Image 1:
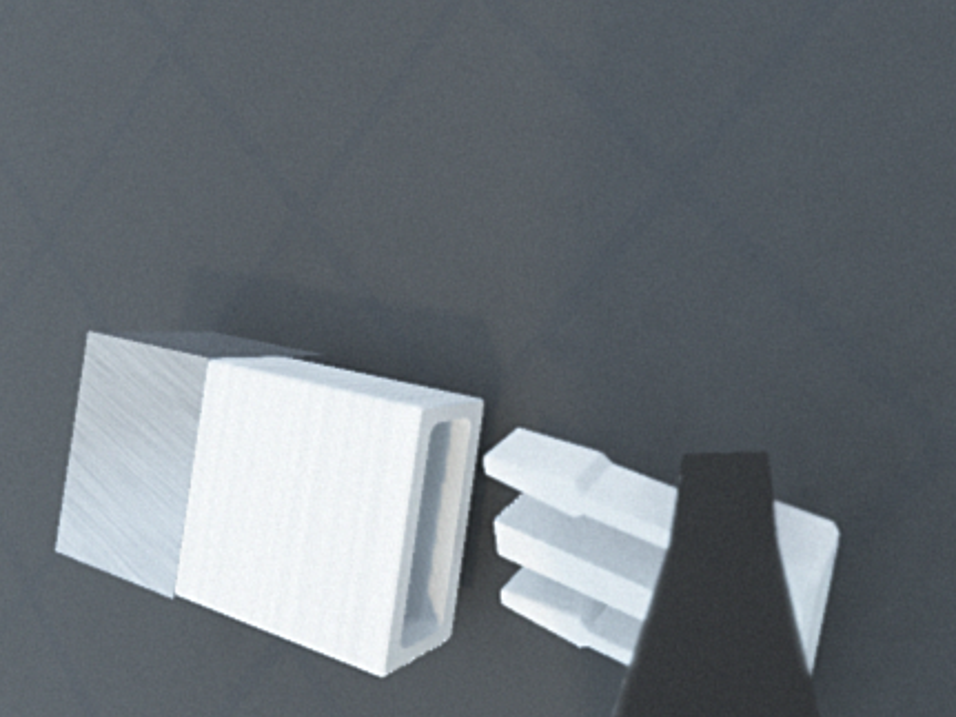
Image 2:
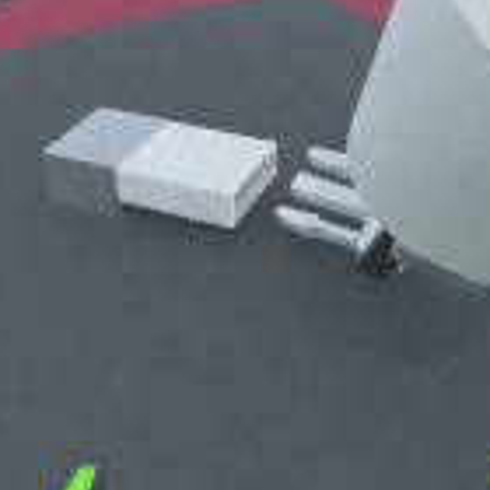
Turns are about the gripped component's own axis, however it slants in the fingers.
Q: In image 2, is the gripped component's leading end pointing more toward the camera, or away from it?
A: away
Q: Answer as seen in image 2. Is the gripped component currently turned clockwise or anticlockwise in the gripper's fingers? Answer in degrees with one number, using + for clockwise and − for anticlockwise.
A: -7
